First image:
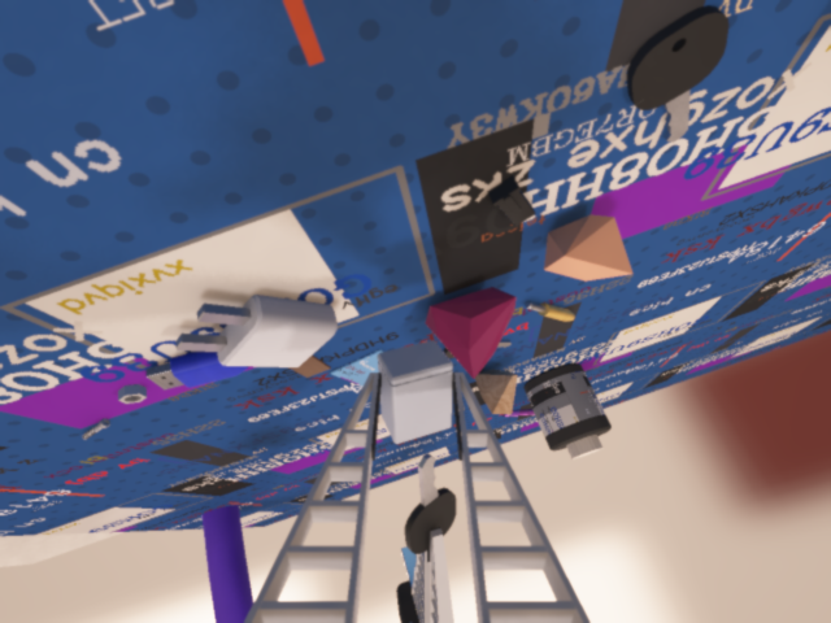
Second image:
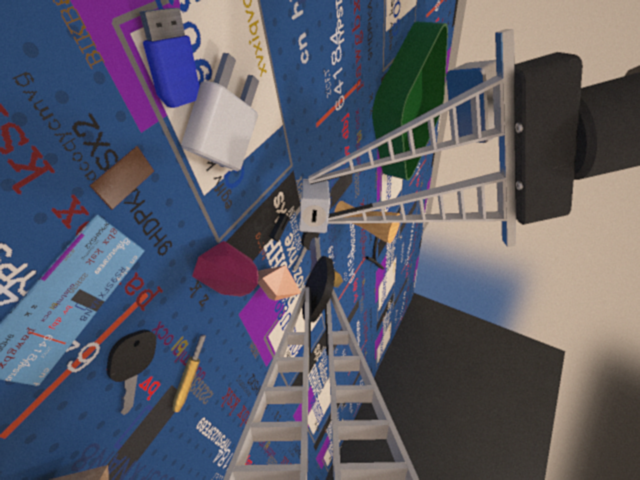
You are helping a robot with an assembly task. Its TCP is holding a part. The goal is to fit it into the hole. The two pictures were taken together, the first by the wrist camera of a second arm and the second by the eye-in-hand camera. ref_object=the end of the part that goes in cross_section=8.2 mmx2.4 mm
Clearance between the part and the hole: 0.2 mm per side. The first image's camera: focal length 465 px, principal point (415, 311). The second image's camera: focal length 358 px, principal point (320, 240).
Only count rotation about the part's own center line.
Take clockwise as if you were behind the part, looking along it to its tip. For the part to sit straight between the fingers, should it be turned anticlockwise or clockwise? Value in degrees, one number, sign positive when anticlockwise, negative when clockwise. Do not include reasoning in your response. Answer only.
25
